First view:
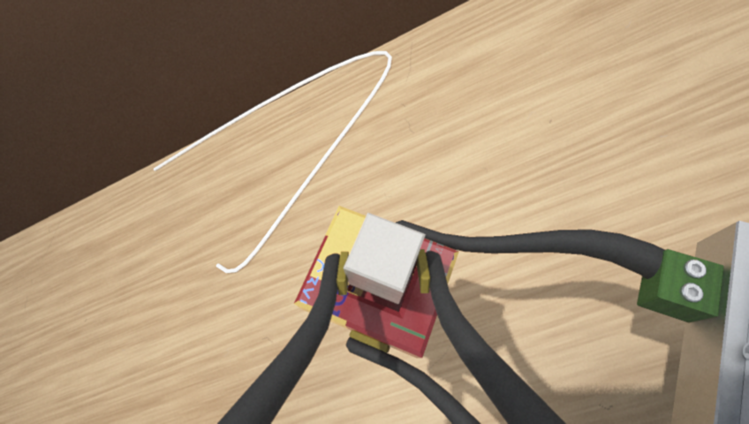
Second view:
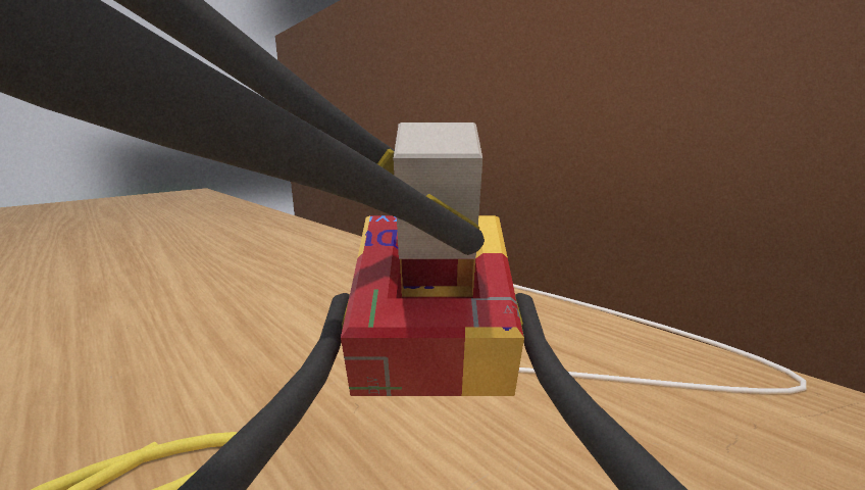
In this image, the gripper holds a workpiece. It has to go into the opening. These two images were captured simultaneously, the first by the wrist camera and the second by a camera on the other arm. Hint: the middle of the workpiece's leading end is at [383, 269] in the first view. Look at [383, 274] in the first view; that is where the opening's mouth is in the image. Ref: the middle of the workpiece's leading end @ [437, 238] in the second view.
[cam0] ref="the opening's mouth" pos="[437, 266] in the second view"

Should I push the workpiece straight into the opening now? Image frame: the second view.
Yes. It's lined up and straight, so slide it straight in.
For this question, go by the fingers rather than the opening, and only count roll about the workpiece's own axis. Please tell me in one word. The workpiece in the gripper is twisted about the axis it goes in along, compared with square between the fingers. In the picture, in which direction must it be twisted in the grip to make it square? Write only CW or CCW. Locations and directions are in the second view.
CCW
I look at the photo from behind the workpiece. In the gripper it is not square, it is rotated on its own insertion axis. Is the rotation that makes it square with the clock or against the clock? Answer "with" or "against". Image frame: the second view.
against
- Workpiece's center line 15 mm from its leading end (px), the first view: [384, 259]
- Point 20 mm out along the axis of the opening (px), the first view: [384, 260]
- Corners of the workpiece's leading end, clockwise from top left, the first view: [370, 239], [414, 256], [397, 301], [351, 283]
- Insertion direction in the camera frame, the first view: [0.00, 0.34, 0.94]
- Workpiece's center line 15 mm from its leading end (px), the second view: [437, 180]
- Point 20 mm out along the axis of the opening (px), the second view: [438, 193]
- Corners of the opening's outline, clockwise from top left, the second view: [400, 243], [474, 243], [480, 293], [395, 293]
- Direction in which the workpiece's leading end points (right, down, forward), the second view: [0.00, 0.81, 0.59]
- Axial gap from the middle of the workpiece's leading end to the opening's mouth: 8.0 mm
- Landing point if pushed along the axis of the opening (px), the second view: [436, 266]
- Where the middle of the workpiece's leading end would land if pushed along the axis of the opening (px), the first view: [382, 274]
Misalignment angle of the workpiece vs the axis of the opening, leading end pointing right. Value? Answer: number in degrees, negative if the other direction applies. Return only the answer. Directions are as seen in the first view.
0
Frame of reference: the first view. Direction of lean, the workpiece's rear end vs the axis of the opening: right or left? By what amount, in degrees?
0 deg
